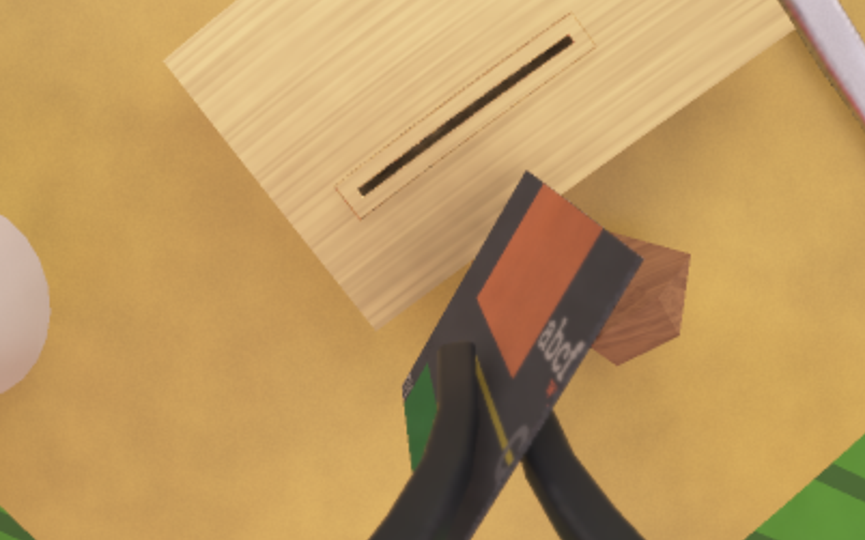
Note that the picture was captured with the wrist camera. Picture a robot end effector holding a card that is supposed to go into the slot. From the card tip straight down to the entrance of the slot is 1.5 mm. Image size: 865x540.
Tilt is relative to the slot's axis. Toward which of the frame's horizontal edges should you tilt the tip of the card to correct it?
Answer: Toward the bottom edge
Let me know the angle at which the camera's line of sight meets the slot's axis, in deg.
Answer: 2
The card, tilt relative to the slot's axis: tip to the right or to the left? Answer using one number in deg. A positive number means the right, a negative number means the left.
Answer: -3
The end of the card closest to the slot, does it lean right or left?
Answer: It leans left.
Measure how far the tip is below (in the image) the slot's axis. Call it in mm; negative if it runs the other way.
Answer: 35.2
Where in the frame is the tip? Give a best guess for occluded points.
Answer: (464, 280)
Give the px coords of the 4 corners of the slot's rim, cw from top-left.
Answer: (359, 188), (566, 36), (572, 43), (364, 195)
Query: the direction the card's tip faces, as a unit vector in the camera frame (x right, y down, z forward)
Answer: [-0.10, -0.34, 0.93]
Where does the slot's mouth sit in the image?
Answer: (465, 114)
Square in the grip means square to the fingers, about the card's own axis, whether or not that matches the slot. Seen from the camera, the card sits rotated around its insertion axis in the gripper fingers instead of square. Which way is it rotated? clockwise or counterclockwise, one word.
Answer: clockwise
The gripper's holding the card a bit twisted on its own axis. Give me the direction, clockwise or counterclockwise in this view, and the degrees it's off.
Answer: Clockwise, 31°
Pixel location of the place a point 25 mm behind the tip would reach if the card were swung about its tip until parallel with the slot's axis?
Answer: (469, 304)
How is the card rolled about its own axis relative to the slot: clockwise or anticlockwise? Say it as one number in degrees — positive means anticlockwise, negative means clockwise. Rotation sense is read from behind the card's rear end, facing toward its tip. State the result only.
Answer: 24
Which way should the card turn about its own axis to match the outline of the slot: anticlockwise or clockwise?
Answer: clockwise
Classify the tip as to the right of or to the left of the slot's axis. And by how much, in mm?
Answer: 0.3 mm left
